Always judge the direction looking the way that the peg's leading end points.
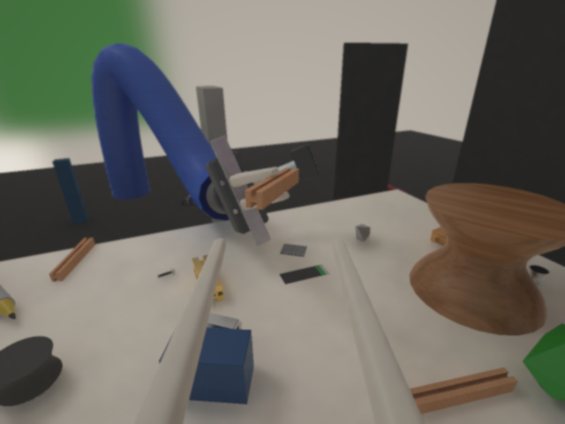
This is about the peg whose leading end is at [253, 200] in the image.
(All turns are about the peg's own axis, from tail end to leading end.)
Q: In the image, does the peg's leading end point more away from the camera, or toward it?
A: toward
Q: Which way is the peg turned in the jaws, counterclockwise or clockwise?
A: counterclockwise
